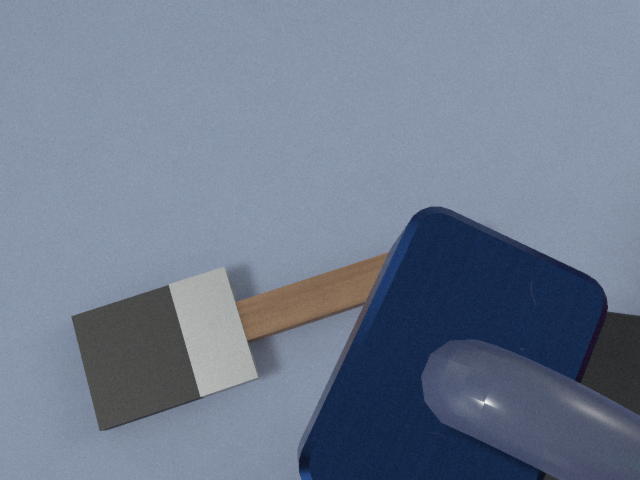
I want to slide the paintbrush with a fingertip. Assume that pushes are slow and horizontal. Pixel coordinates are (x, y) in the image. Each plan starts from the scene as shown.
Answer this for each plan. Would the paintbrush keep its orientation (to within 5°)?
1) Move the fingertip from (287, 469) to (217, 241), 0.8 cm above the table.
No
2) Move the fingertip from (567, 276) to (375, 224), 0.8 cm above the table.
No
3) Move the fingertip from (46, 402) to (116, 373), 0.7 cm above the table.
Yes
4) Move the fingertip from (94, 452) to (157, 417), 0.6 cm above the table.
Yes
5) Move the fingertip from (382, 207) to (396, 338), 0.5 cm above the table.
No
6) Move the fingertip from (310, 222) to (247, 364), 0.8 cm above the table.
No
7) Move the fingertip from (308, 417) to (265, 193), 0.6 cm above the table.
No
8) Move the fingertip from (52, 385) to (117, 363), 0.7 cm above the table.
Yes
